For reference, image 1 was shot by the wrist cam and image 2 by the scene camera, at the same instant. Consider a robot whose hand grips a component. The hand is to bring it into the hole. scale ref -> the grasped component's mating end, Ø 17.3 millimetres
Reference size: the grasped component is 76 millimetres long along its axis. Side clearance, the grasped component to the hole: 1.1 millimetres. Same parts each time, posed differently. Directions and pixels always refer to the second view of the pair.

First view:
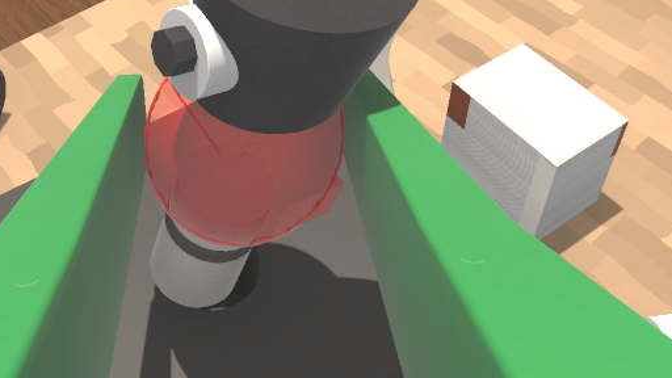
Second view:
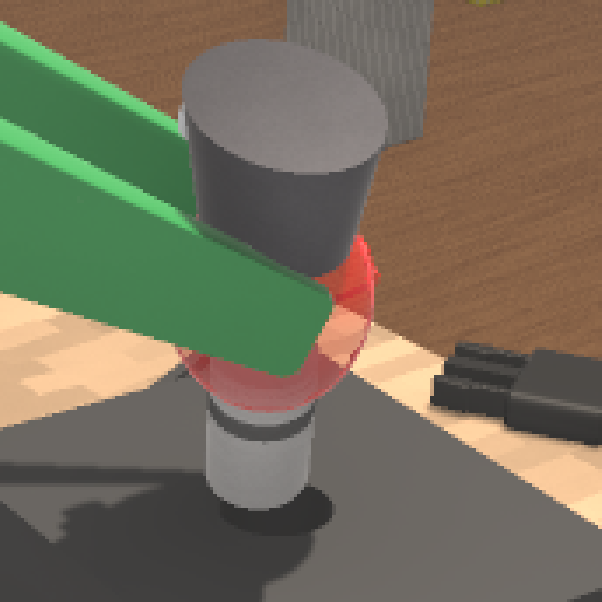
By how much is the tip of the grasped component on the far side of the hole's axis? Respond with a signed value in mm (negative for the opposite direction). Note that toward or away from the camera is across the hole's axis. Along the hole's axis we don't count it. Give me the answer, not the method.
3.2

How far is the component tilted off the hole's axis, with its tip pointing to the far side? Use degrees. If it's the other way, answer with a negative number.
16.5

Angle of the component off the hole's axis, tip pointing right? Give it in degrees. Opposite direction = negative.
-0.9
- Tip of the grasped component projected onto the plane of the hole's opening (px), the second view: [255, 496]

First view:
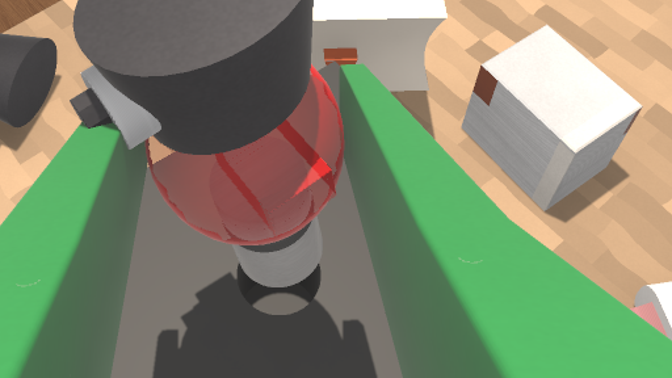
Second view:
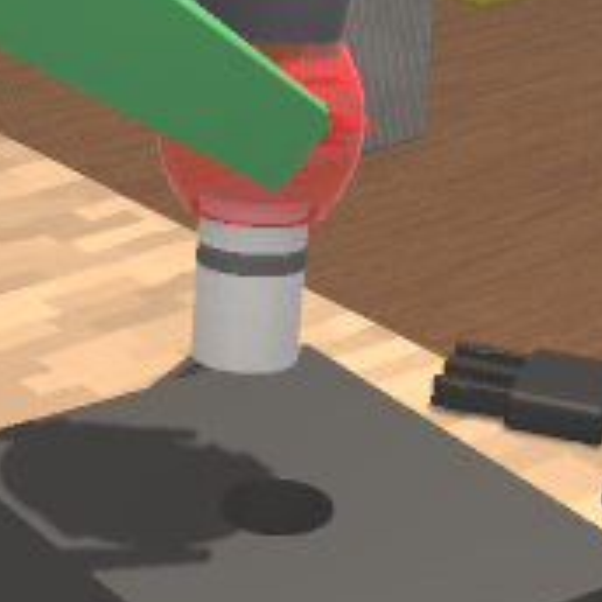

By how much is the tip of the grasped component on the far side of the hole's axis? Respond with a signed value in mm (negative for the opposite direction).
-0.4

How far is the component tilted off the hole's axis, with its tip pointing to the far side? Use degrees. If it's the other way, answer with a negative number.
-9.1

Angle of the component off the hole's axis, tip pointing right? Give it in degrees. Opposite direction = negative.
-1.0
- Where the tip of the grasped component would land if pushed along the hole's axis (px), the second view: [236, 505]
